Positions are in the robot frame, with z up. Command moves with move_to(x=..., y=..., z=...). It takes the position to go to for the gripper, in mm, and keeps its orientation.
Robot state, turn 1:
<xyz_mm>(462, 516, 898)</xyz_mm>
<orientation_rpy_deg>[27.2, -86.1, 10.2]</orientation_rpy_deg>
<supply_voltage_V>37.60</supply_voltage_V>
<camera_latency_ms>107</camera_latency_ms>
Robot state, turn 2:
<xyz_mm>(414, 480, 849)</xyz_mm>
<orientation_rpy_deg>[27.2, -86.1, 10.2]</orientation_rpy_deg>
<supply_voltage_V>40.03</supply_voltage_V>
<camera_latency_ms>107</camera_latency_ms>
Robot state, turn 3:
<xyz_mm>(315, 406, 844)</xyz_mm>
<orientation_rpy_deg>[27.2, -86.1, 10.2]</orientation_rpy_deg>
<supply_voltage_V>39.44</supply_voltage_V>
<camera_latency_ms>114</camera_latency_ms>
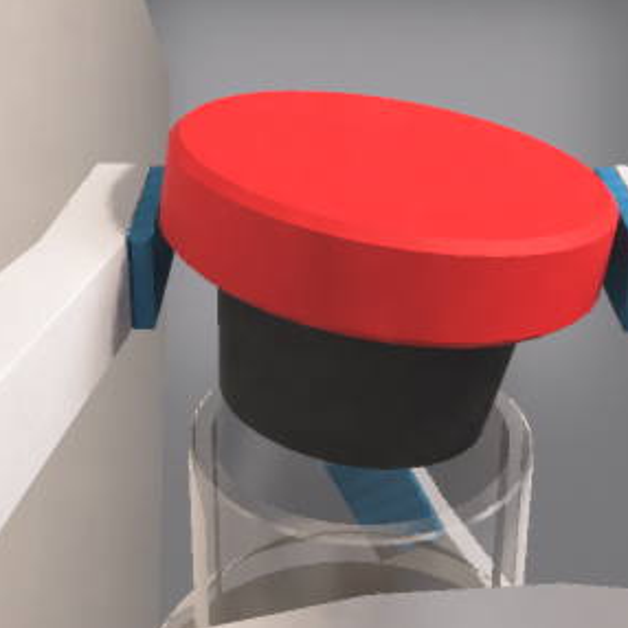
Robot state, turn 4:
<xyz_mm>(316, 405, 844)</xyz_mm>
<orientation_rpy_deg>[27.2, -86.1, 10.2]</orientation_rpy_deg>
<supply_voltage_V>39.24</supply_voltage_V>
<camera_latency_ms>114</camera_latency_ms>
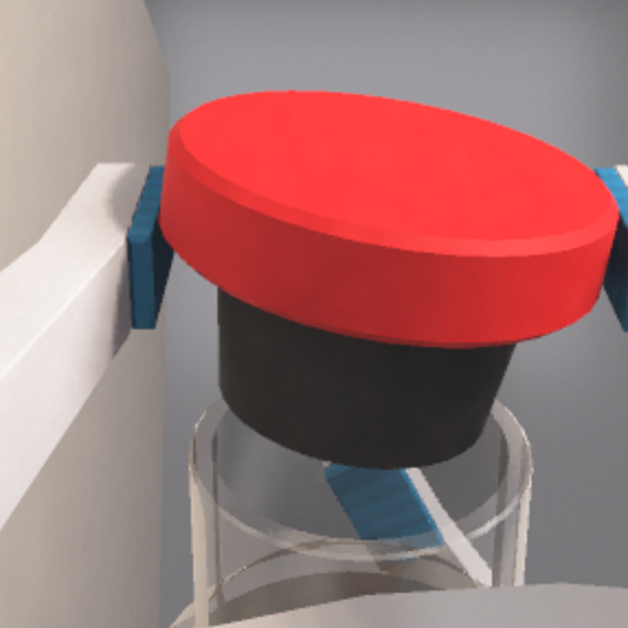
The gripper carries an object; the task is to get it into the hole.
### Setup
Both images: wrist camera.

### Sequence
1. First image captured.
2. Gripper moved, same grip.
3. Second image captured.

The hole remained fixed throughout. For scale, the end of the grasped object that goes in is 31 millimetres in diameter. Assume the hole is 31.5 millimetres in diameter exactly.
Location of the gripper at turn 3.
(315, 406, 844)
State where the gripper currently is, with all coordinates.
(316, 405, 844)
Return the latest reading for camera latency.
114 ms
